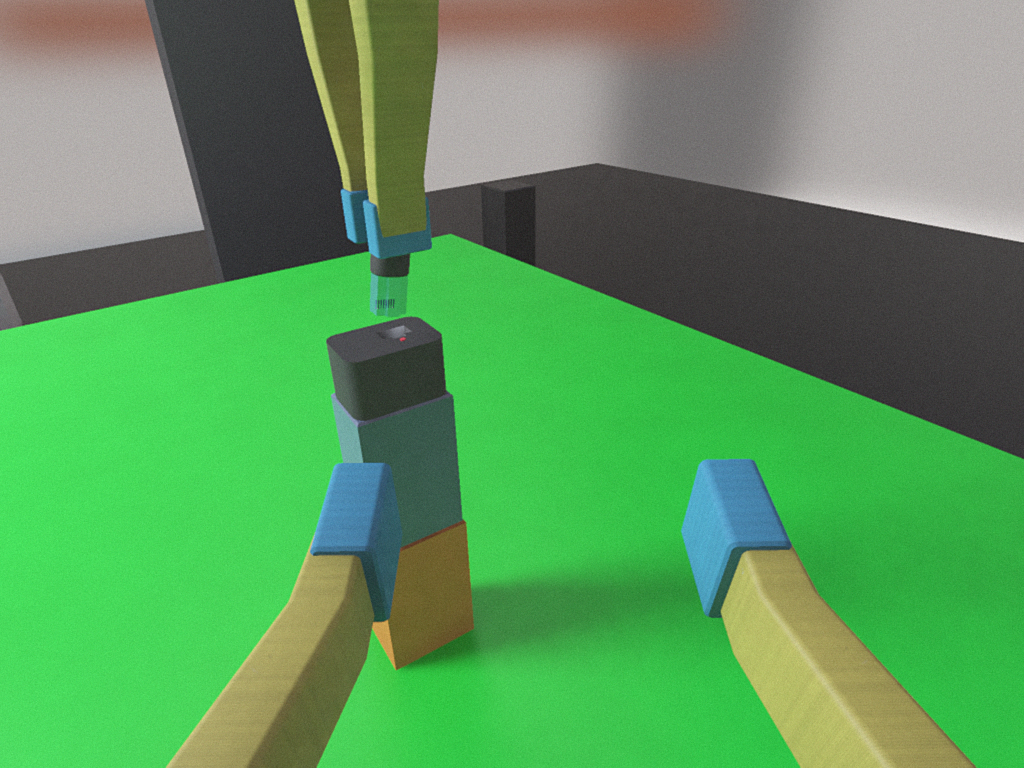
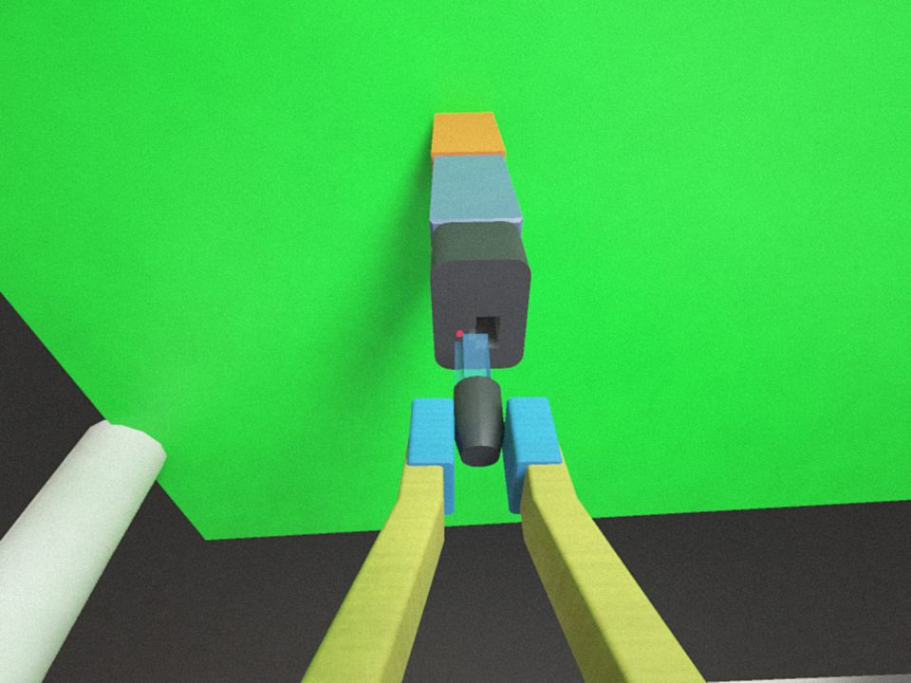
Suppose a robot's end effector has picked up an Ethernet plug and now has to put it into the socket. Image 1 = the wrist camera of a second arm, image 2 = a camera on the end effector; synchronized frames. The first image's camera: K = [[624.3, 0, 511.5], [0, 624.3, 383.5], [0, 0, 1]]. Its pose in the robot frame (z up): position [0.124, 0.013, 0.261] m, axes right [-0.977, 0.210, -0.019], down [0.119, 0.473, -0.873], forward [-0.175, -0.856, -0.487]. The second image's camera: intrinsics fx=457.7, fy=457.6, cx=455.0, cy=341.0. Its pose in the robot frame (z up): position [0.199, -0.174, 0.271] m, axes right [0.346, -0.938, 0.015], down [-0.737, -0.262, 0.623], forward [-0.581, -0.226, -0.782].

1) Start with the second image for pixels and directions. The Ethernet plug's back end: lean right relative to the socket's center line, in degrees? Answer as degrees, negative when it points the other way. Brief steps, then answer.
Tip at [474, 347]
30 mm back along its center line: [479, 443]
If it were straight, that would be at [480, 430]
The difference has a component of 2.8 px left
At about 4.32 px/mm, that's 2.8 / 4.32 = 0.6 mm
Its back end leans asin(0.6 / 30) = 1° that way, so its tip points right
Answer: -1

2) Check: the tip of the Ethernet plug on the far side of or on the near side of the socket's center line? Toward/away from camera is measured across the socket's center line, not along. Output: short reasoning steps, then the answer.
The second image: tip at [474, 347], socket at [487, 332]
The first image: tip at [388, 312], socket at [393, 332]
Let g be the gap along the axis, d the offset away from the second image's camera, and s the offset to the right in the second image
s ≈ -4.2 mm
In the second image it looks 3.6 mm out along the axis: 0.61 g + 0.79 d + 0.02 s = 3.6
In the first image it looks 7.4 mm out along the axis: 0.92 g + 0.18 d + 0.36 s = 7.4
Solving: g = 10.3 mm, d = -3.3 mm
Answer: near side

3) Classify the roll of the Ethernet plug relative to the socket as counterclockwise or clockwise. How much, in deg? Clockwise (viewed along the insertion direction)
clockwise, 1 deg

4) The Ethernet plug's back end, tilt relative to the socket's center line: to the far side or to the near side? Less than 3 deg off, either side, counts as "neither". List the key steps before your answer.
Tip at [474, 347]
30 mm back along its center line: [479, 443]
If it were straight, that would be at [480, 430]
The difference has a component of 13.8 px to the far side
At about 2.81 px/mm, that's 13.8 / 2.81 = 4.9 mm
Its back end leans asin(4.9 / 30) = 9° that way, so its tip points to the near side
Answer: far side

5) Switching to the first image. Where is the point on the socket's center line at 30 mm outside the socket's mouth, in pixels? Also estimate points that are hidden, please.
[384, 256]

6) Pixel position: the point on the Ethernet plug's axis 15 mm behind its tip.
[389, 273]

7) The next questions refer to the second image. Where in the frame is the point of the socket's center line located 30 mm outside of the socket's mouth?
[496, 405]

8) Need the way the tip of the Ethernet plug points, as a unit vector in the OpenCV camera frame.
[-0.01, -0.74, 0.67]

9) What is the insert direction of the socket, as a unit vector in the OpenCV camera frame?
[-0.01, -0.62, 0.78]

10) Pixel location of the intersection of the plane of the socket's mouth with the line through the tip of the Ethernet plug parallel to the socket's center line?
[472, 325]

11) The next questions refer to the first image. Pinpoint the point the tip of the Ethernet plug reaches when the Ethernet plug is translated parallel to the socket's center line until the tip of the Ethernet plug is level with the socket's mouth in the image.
[391, 338]
